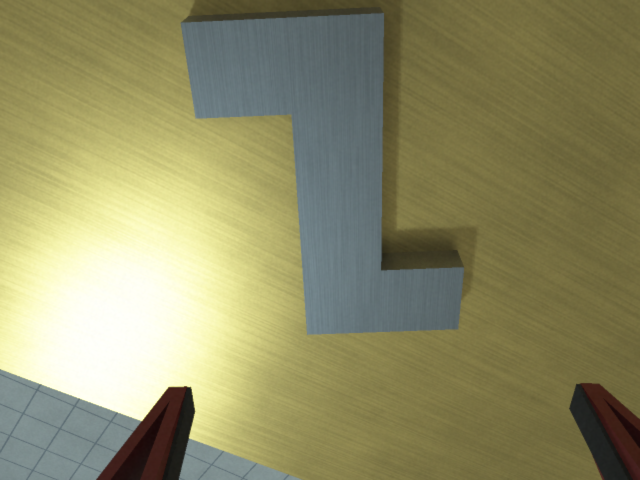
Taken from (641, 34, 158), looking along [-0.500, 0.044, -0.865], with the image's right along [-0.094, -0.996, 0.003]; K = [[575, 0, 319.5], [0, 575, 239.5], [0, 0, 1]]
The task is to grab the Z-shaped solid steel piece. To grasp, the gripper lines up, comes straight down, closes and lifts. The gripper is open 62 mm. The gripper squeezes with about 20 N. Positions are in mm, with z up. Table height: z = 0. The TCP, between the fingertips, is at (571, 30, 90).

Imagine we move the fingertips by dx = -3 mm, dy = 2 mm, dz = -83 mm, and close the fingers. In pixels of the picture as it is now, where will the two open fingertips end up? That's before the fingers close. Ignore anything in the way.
(242, 194) and (454, 192)

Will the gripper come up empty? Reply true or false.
false
